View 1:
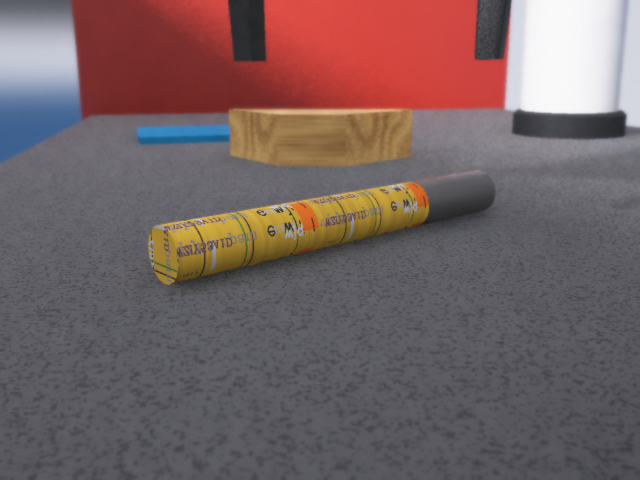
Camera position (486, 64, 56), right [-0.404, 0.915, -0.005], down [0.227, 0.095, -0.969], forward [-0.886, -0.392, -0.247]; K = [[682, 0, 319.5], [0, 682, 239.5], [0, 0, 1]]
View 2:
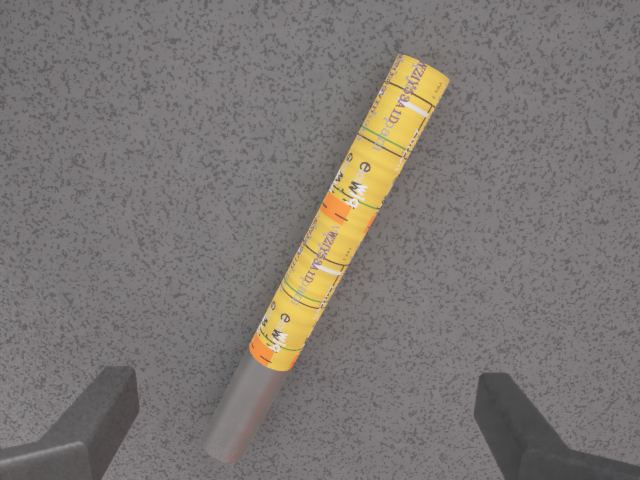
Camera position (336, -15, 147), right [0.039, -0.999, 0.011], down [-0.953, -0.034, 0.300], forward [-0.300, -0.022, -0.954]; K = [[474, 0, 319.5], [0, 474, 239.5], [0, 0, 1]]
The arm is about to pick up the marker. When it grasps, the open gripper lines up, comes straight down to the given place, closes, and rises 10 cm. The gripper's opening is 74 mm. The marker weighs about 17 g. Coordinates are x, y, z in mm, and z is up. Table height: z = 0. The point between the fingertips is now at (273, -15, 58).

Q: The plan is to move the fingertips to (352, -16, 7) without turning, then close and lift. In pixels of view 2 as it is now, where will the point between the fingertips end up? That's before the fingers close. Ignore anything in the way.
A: (320, 29)

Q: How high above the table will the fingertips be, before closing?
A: 7 mm

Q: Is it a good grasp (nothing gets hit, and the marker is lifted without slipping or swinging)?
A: No.

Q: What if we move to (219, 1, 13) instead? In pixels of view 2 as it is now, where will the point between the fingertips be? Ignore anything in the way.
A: (258, 447)

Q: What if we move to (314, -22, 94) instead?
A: (366, 290)

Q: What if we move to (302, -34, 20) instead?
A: (381, 221)

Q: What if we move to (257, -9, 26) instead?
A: (286, 373)

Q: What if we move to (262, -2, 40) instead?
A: (257, 386)

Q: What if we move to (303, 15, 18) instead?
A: (204, 212)
